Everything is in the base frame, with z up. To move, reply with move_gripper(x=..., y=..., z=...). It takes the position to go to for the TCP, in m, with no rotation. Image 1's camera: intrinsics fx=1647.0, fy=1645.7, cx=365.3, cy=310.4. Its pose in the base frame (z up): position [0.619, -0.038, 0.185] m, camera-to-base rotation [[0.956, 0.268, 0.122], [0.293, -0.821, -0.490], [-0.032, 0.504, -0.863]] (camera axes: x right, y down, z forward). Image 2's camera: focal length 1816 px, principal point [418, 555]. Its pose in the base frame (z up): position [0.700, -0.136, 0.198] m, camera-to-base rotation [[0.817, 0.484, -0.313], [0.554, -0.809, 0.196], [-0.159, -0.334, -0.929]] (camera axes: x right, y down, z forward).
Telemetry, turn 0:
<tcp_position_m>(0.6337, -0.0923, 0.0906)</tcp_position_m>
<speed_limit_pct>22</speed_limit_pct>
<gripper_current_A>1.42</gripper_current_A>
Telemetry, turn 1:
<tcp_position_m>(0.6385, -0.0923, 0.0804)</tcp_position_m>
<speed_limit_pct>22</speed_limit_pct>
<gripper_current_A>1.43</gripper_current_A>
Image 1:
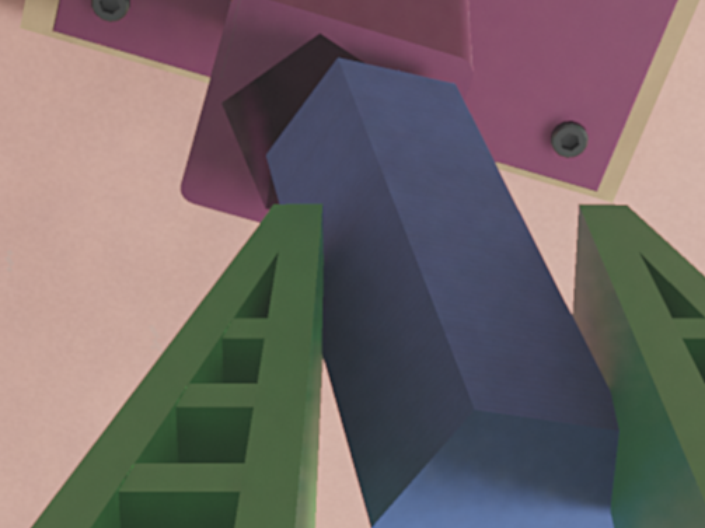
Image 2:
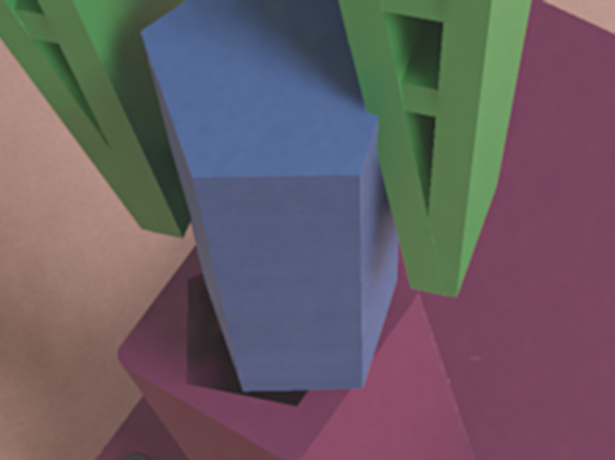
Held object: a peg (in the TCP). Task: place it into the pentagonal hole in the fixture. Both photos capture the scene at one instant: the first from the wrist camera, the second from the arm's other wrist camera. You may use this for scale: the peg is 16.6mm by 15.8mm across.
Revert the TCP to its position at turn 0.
move_gripper(x=0.6337, y=-0.0923, z=0.0906)
